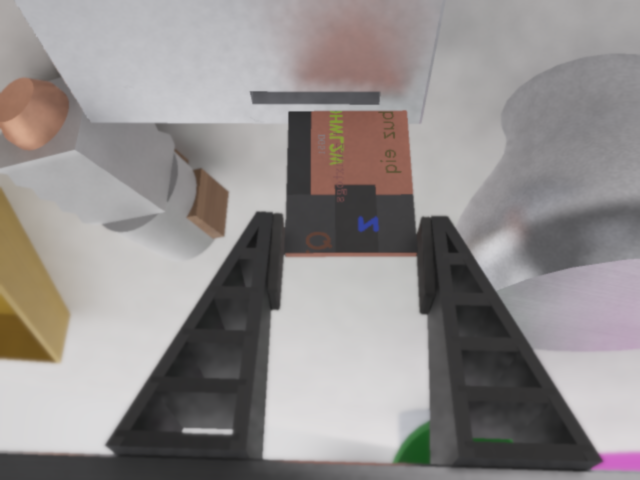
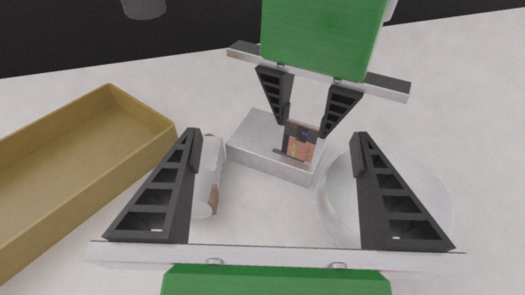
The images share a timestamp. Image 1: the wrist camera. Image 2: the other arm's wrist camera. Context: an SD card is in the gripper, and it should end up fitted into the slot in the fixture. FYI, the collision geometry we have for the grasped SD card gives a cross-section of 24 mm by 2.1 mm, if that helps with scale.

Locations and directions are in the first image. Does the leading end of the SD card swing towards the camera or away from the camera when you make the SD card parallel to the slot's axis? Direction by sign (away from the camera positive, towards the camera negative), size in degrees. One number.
-3

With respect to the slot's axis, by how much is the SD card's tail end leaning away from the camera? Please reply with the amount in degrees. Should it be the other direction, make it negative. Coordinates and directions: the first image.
-3

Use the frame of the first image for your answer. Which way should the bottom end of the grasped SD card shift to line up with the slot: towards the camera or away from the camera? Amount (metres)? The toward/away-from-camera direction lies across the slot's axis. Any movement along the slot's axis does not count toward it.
towards, 0.0014 m

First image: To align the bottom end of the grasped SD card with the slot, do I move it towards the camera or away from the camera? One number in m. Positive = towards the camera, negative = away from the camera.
0.0014
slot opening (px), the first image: [315, 98]
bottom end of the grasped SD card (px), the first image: [347, 113]
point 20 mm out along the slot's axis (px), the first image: [311, 184]
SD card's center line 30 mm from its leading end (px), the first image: [350, 245]
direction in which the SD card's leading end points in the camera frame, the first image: [0.00, -0.89, 0.45]
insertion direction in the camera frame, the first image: [0.03, -0.91, 0.40]
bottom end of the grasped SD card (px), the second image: [296, 157]
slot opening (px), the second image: [288, 155]
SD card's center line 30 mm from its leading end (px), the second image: [301, 127]
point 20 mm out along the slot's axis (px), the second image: [290, 136]
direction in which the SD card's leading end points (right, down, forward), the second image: [-0.05, 0.71, 0.70]
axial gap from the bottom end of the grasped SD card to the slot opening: 0.0025 m
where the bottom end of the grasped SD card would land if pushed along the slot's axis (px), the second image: [295, 159]
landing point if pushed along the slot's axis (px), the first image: [347, 102]
